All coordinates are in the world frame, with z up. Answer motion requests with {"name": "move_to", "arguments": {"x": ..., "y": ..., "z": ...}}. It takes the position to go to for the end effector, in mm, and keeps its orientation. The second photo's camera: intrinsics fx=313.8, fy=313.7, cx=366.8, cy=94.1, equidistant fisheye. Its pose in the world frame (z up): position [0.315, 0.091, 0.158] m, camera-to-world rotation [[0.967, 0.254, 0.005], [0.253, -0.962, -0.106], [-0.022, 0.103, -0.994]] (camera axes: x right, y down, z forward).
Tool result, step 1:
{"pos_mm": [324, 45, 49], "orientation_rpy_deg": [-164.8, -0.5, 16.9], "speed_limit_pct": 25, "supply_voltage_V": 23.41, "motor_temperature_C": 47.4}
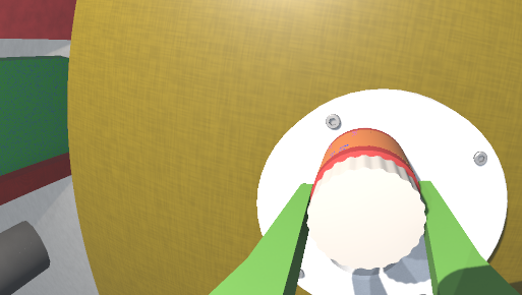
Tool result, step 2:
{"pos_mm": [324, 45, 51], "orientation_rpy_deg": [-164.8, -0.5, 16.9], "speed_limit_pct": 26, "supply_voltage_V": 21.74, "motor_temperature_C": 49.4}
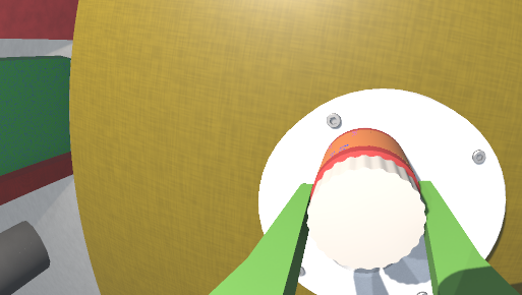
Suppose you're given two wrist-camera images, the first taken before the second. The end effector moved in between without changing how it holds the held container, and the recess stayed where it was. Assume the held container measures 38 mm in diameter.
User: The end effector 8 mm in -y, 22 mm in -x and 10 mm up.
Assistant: {"name": "move_to", "arguments": {"x": 302, "y": 37, "z": 61}}
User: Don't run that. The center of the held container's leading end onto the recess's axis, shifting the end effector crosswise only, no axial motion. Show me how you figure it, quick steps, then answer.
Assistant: Now at [324, 45, 51]
Move by [11, -43, 0]
x: 324 + 11 = 335
y: 45 - 43 = 2
z: 51 + 0 = 51
Answer: {"name": "move_to", "arguments": {"x": 335, "y": 2, "z": 51}}
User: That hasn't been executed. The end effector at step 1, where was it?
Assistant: [324, 45, 49]
